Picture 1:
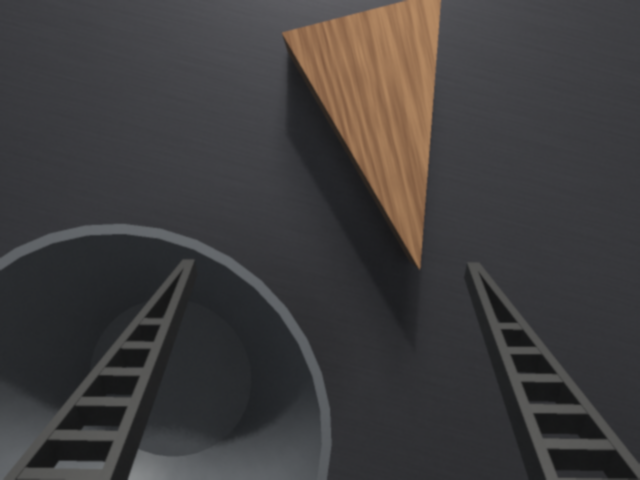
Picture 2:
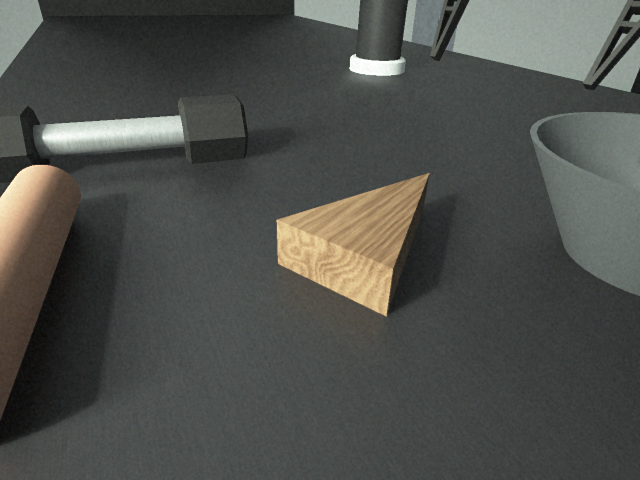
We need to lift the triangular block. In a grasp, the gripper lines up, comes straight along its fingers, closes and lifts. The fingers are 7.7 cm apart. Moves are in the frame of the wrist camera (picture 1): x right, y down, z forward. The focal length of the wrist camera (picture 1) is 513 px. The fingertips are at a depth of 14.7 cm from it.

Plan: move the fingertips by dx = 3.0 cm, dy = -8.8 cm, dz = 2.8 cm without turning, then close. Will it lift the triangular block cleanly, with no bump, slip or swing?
No

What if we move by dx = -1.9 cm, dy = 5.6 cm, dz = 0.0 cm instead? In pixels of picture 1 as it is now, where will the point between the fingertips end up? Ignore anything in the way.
(263, 462)

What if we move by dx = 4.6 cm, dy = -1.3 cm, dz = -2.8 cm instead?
(533, 219)

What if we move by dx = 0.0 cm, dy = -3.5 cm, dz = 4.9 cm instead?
(327, 170)

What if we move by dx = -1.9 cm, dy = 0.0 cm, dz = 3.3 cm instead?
(273, 262)

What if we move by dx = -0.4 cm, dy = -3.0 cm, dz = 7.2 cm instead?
(316, 189)

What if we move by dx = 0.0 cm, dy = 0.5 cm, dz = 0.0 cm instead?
(330, 287)

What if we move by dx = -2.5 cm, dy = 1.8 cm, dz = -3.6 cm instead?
(216, 359)

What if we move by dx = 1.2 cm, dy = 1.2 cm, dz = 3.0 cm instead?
(362, 299)
